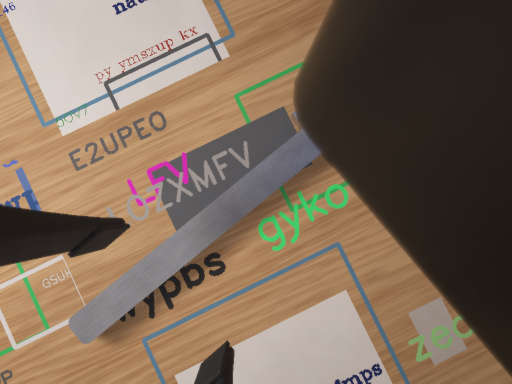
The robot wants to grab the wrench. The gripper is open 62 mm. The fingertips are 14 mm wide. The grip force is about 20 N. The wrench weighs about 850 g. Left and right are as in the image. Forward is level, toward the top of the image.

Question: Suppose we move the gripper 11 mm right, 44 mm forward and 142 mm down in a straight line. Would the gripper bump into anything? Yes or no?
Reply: Yes
